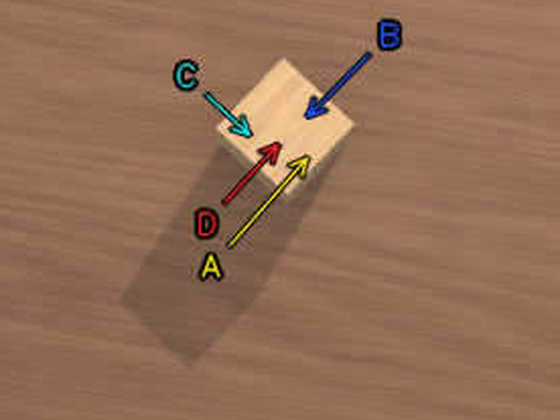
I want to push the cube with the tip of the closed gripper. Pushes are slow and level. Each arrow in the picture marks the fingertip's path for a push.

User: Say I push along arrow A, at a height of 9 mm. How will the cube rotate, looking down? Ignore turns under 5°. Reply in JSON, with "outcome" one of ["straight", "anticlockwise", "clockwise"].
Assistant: {"outcome": "anticlockwise"}
